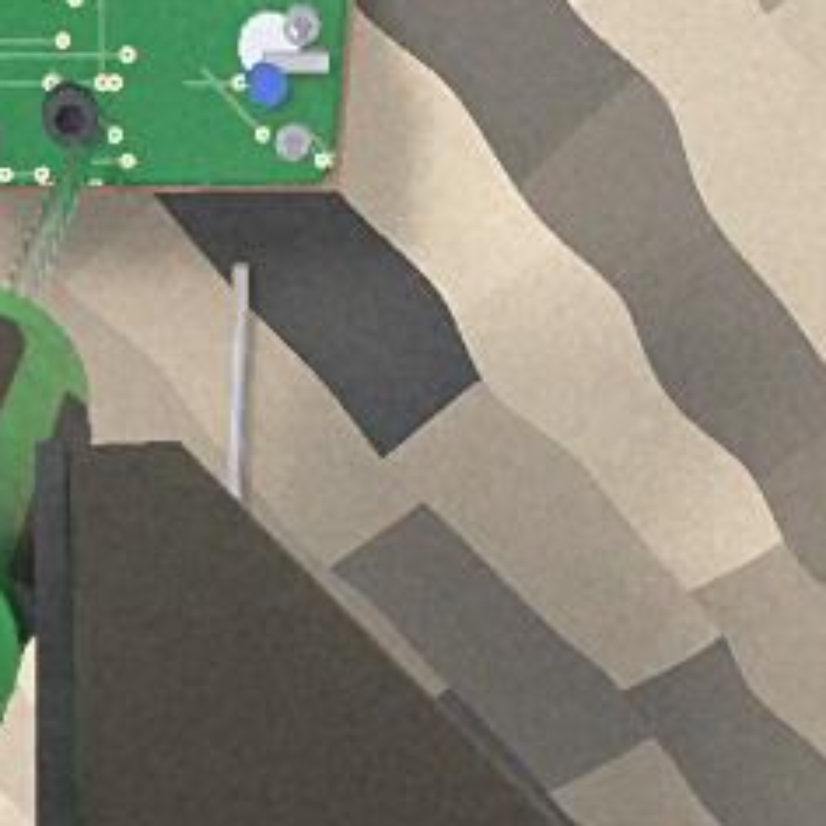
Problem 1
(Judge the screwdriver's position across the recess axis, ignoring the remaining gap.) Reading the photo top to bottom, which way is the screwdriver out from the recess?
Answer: Toward the bottom
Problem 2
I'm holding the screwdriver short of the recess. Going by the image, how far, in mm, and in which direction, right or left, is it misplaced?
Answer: 1 mm, right
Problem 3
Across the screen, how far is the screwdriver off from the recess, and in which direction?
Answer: 1 mm to the right
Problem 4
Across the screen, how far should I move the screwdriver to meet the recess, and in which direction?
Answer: 1 mm to the left
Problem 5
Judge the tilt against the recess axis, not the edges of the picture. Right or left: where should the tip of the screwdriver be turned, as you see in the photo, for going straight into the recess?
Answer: left
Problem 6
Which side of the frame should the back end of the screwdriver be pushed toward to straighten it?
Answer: Right
